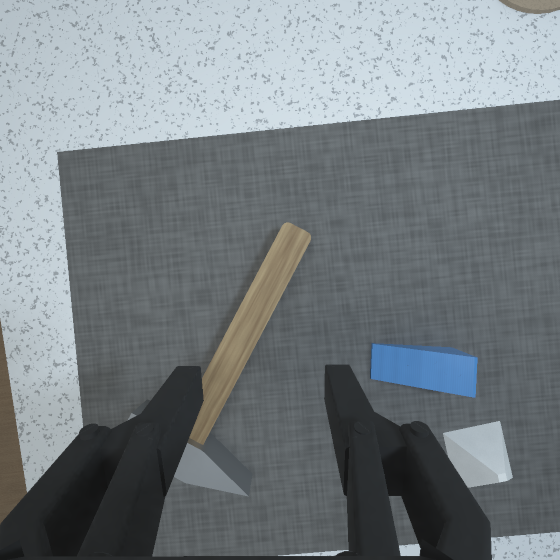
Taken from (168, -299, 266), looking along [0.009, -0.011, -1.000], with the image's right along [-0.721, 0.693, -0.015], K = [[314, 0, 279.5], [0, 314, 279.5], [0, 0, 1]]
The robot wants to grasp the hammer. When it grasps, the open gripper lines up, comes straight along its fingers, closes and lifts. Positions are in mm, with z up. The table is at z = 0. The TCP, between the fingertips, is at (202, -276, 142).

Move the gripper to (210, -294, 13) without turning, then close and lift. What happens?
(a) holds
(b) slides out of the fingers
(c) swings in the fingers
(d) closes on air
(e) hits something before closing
c

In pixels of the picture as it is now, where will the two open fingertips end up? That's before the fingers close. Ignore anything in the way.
(222, 321) and (281, 321)

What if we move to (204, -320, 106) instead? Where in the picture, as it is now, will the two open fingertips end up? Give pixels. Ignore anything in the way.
(158, 300) and (252, 298)

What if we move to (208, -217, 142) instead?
(293, 503) and (417, 503)

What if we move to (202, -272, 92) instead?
(231, 359) and (318, 358)

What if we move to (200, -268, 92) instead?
(238, 362) and (325, 361)

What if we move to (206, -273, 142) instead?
(199, 397) and (321, 396)

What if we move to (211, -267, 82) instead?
(228, 372) and (310, 371)

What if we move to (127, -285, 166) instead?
(334, 224) and (488, 221)

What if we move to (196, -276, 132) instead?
(219, 366) and (332, 364)
